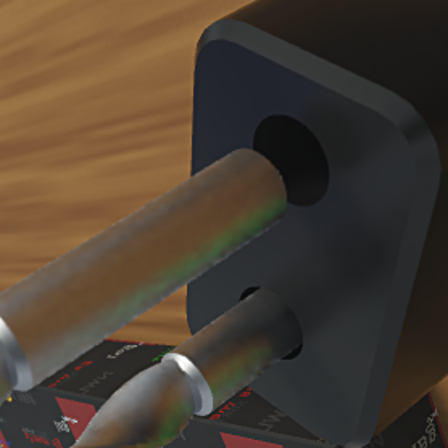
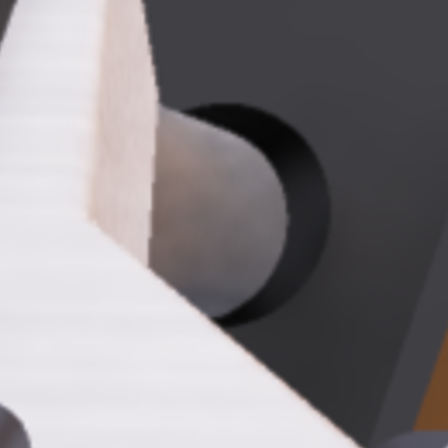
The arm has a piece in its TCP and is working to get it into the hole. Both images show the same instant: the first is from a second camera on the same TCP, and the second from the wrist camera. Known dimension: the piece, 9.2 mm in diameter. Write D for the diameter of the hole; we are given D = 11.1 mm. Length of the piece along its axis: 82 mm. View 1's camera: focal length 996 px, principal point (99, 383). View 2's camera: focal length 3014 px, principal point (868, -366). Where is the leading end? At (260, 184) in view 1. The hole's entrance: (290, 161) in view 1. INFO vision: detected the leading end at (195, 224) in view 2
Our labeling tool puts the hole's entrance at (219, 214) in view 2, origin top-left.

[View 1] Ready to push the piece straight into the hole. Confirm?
Yes. It's lined up and straight, so slide it straight in.
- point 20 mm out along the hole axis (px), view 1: (161, 243)
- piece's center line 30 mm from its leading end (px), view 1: (49, 318)
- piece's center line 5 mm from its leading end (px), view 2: (172, 219)
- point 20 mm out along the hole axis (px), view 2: (126, 190)
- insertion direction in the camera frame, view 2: [-0.01, 0.24, 0.97]
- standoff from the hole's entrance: 0.6 cm
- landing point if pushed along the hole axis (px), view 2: (219, 230)
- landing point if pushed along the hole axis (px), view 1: (295, 162)
